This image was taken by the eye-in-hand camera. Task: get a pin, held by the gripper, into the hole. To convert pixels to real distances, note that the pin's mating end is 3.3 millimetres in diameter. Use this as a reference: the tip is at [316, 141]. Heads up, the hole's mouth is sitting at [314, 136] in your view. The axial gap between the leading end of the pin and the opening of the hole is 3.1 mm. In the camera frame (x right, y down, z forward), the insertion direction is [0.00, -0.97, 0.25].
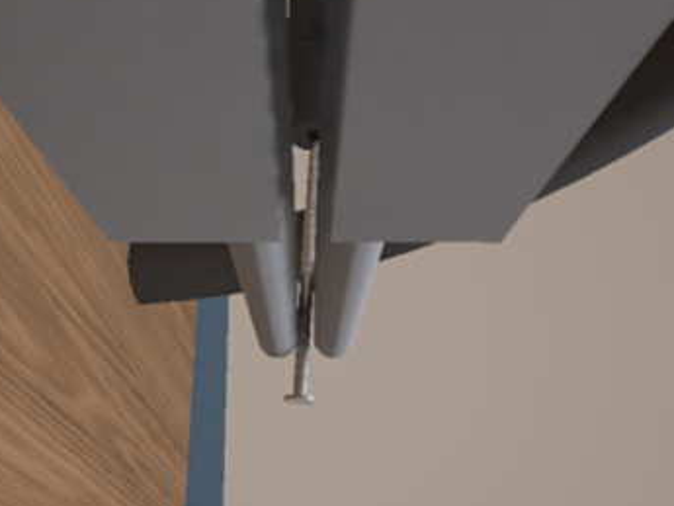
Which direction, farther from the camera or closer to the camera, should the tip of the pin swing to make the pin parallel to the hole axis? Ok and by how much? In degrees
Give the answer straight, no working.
1 deg closer
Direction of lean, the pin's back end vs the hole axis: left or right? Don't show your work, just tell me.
Left
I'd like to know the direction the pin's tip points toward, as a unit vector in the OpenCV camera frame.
[0.06, -0.96, 0.27]
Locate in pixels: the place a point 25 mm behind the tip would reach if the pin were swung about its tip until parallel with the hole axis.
[316, 229]
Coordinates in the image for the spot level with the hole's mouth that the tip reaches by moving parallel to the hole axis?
[316, 130]
